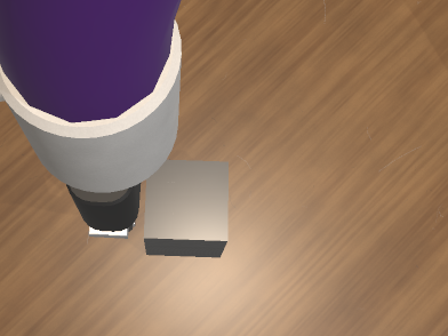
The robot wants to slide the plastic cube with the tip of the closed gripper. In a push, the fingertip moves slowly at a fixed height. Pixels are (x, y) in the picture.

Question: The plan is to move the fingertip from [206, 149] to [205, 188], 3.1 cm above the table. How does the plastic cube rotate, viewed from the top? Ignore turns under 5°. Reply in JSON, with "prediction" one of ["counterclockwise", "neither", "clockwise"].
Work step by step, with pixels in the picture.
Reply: In the picture, it goes mostly down.
The center of mass is at [185, 210].
The push's line passes right of the center of mass.
Pushing down, right of the center of mass, turns it clockwise.
Answer: {"prediction": "clockwise"}
